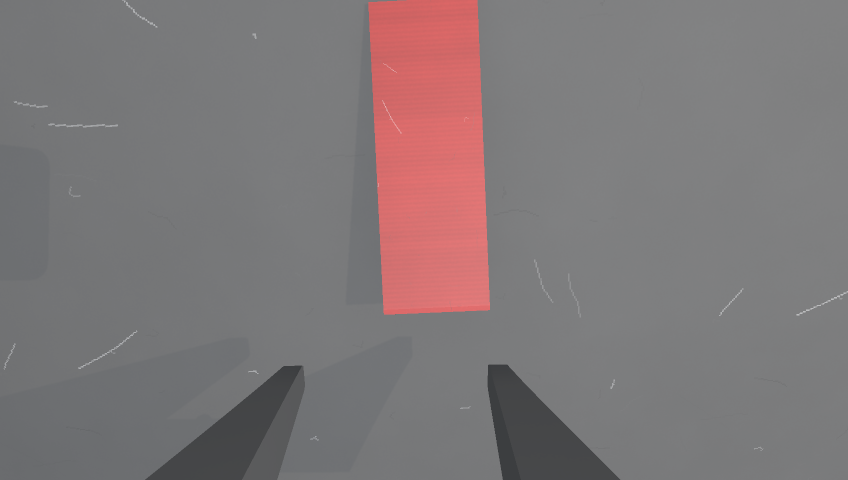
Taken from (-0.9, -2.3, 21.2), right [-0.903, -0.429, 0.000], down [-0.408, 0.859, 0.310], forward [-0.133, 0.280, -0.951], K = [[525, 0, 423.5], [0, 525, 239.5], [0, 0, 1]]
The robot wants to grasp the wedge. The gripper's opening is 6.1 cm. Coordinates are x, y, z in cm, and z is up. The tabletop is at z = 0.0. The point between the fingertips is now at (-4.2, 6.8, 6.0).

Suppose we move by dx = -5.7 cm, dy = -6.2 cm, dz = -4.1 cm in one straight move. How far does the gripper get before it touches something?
About 6.5 cm

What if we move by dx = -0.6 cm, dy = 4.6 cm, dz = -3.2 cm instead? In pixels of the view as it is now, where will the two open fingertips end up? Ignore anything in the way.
(294, 425) and (441, 424)

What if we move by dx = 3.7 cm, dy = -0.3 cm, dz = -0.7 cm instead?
(209, 315) and (392, 314)

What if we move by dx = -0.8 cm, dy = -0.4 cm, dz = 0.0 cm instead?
(331, 375) and (515, 374)

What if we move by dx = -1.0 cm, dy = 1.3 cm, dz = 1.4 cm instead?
(309, 444) and (502, 442)

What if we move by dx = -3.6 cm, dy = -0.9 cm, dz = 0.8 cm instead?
(413, 409) and (602, 408)

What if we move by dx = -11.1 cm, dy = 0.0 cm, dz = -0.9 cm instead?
(585, 471) and (746, 470)
